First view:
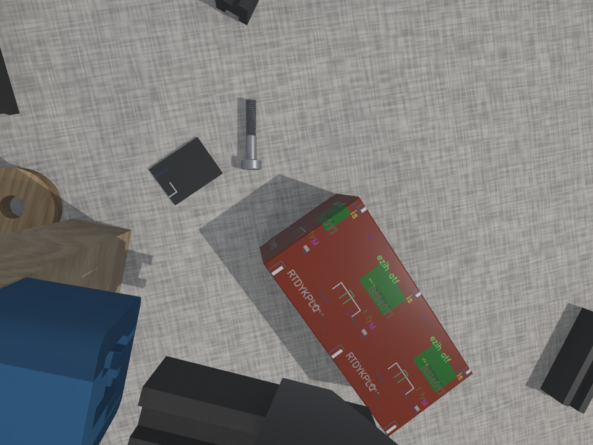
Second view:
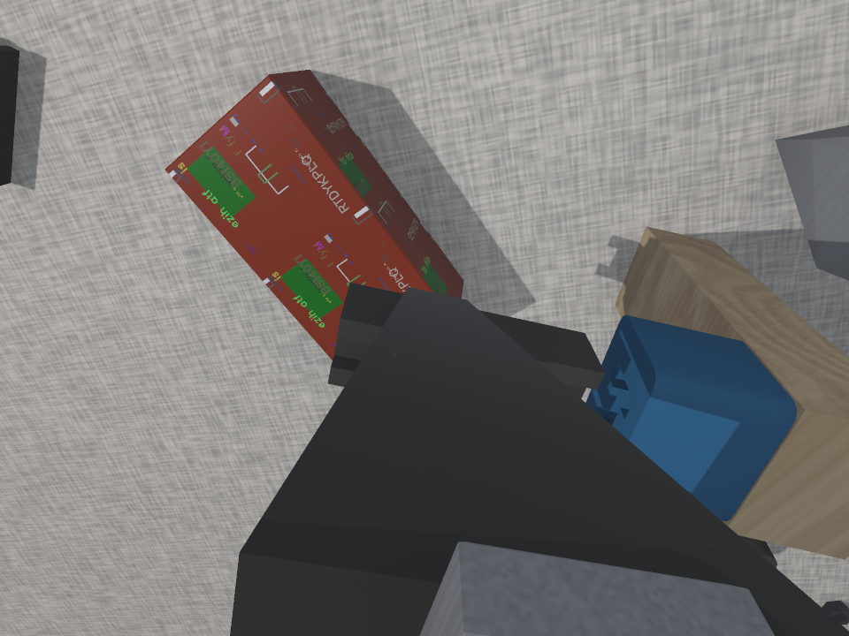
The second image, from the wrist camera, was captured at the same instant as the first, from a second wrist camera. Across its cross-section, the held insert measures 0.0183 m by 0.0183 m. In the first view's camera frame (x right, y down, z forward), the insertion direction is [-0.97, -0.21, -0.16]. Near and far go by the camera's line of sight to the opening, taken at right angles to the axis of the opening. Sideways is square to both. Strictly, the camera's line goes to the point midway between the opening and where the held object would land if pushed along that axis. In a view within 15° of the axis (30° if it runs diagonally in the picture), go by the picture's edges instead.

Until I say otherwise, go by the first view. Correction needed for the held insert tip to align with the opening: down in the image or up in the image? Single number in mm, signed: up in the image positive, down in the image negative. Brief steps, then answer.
Leading end at (147, 401), opening at (112, 373)
Gap along the axis ≈ 10.3 mm
Pushed straight in, it lands at (107, 396)
Its miss has a component of 23.4 px down in the image
Scale that way ≈ 4.23 px/mm
Offset = 23.4 / 4.23 = 5.5 mm
Answer: +5.5
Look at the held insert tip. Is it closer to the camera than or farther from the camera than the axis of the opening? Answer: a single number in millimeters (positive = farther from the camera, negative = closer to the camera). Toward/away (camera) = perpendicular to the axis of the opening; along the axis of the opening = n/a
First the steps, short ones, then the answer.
The first view: leading end at (147, 401), opening at (112, 373)
The second view: leading end at (580, 381), opening at (611, 408)
Let g be the gap along the axis, d the offset away from the first view's camera, and s the offset downward in the first view
s ≈ 5.5 mm
In the first view it looks 10.7 mm out along the axis: 0.98 g + 0.2 d = 10.7
In the second view it looks -5.1 mm across the axis (down is positive): -0.9 d - 0.44 s = -5.1
Solving: g = 10.3 mm, d = 3.0 mm
Answer: +3.0
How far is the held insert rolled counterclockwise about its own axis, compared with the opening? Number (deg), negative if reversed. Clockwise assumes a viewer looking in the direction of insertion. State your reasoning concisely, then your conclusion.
Across its leading end, its midline runs from (139, 433) to (155, 369)
Matched to the opening, that would run from (139, 432) to (155, 370)
So it's rolled about 1° clockwise
Answer: -1
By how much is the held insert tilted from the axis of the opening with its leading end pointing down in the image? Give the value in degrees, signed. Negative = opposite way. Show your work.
Leading end at (147, 401)
30 mm back along its center line: (254, 427)
If it were straight, that would be at (255, 415)
The difference has a component of 12.0 px down in the image
At about 4.06 px/mm, that's 12.0 / 4.06 = 3.0 mm
Its rear end leans asin(3.0 / 30) = 6° that way, so its leading end points up in the image
Answer: -6
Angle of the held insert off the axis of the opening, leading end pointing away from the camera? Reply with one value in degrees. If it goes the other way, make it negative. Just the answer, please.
+4
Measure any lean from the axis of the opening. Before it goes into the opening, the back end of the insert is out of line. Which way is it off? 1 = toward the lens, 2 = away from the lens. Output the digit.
1
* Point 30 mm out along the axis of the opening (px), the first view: (224, 389)
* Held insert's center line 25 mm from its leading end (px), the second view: (487, 361)
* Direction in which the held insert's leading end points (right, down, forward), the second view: [0.97, 0.21, 0.12]
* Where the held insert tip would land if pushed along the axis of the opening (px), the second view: (620, 389)
